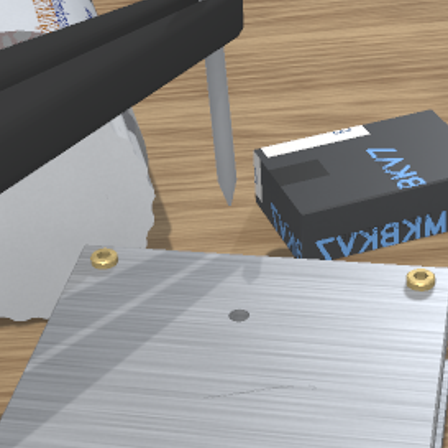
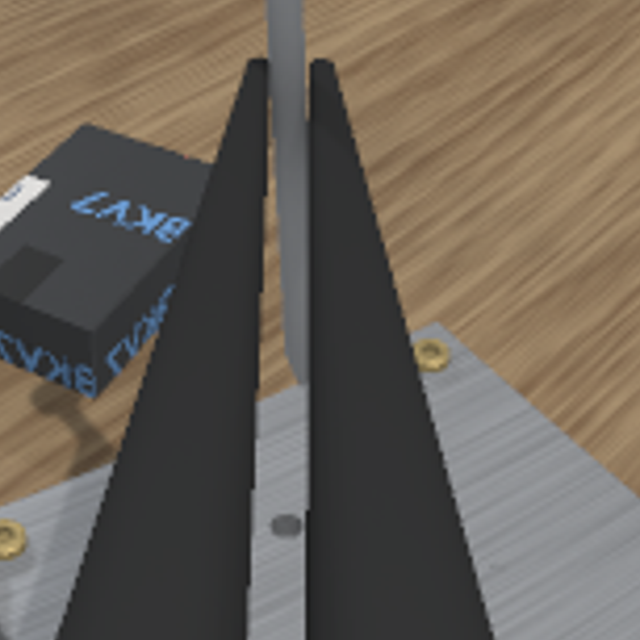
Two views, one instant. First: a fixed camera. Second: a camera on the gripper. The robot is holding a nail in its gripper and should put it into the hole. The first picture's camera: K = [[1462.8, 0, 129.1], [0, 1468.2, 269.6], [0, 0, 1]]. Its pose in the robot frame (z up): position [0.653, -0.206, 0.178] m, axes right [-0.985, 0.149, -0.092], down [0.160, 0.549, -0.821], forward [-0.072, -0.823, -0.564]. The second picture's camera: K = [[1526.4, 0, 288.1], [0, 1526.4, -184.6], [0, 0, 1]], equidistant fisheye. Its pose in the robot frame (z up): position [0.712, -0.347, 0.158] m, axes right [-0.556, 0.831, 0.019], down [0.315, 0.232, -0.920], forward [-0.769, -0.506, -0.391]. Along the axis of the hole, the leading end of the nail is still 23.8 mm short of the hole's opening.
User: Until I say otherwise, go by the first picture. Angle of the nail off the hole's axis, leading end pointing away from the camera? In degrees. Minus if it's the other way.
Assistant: -3
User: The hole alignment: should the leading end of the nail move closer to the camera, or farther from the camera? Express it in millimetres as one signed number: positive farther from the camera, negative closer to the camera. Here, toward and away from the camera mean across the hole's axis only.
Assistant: +1.9
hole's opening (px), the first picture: (239, 315)
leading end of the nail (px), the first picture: (229, 205)
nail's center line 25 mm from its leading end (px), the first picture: (215, 64)
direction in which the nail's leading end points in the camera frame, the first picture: [0.12, 0.84, 0.52]
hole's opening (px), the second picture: (287, 526)
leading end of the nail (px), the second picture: (302, 386)
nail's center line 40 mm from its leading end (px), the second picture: (286, 47)
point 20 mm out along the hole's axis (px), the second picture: (290, 401)
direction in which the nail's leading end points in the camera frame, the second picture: [0.04, 0.92, 0.38]
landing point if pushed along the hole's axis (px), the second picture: (296, 536)
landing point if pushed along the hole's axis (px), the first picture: (237, 322)
